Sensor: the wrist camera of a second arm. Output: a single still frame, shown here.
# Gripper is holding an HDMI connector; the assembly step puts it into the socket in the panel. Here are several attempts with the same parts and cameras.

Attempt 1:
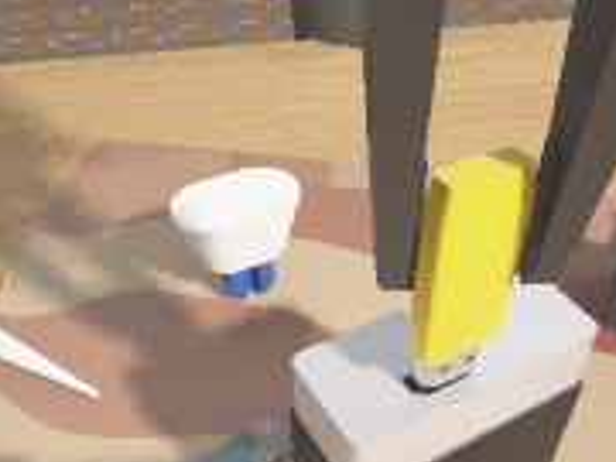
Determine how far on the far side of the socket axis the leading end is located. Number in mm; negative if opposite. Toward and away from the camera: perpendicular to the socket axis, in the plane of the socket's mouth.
-1.7
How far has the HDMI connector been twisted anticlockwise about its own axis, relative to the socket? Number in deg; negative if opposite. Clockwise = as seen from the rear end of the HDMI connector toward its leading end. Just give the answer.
-1
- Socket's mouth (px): (440, 374)
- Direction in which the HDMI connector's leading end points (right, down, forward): [0.01, 0.68, 0.73]

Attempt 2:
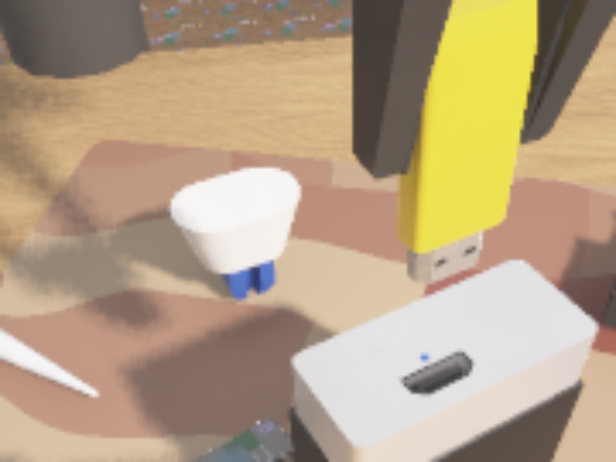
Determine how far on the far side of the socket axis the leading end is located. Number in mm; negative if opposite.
2.2
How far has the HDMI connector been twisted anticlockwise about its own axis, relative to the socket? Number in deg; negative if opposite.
-2
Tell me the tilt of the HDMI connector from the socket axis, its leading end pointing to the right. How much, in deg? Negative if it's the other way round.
2
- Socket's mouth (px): (440, 374)
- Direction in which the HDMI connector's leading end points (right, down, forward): [0.04, 0.66, 0.75]

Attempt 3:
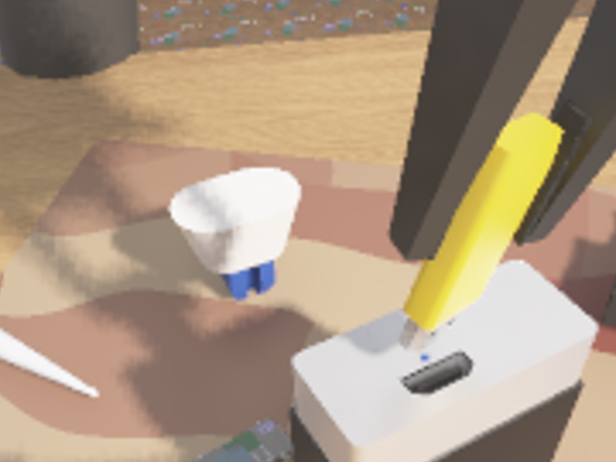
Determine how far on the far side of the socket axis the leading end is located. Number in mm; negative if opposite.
3.2
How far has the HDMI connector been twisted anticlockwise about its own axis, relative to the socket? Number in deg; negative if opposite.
17
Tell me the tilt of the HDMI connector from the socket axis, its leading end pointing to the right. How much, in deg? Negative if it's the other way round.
-14
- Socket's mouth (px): (440, 374)
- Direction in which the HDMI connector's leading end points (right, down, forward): [-0.23, 0.64, 0.73]

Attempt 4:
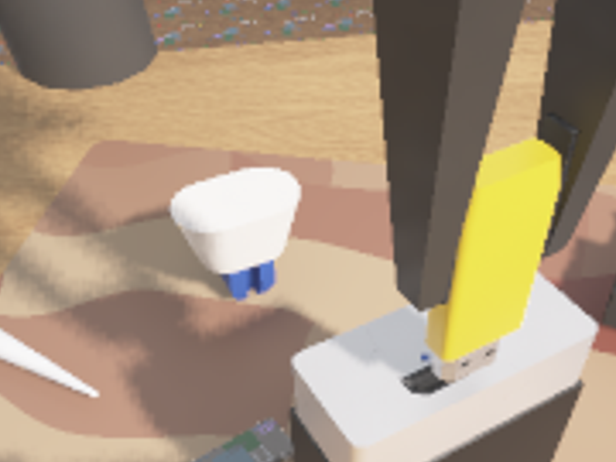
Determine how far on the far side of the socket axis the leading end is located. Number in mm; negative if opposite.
-1.4
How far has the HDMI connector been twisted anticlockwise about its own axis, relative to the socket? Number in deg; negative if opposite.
0
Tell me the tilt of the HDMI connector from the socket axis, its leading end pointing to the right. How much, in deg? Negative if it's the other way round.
1
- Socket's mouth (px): (440, 374)
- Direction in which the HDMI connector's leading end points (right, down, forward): [0.03, 0.64, 0.76]

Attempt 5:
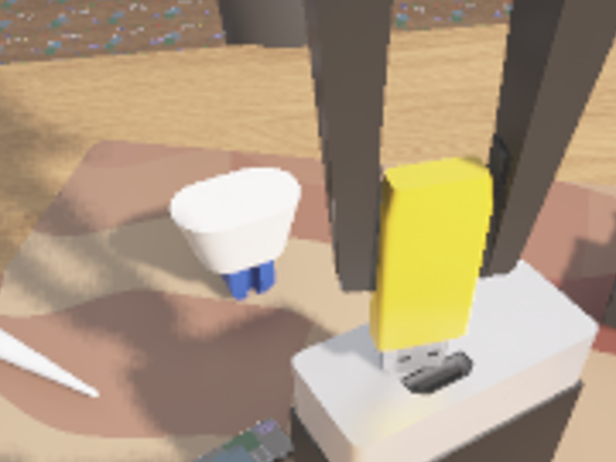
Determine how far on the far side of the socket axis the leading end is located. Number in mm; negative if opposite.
1.7
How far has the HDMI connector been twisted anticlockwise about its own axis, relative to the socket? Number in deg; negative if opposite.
-17
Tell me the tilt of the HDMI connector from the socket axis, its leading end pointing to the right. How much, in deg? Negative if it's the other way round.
0
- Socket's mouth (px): (440, 374)
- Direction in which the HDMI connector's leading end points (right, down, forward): [0.02, 0.64, 0.77]

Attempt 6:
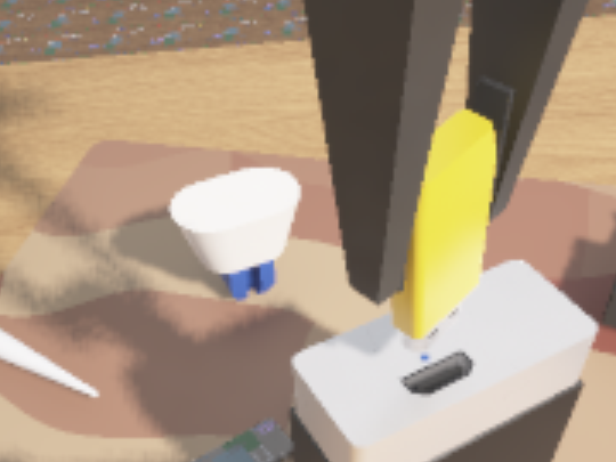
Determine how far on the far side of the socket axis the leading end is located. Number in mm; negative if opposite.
2.5
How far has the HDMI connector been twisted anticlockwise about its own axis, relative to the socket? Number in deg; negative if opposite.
15
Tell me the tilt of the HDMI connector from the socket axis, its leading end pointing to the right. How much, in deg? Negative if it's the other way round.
3
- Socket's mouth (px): (440, 374)
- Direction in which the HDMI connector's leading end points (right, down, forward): [0.10, 0.52, 0.85]
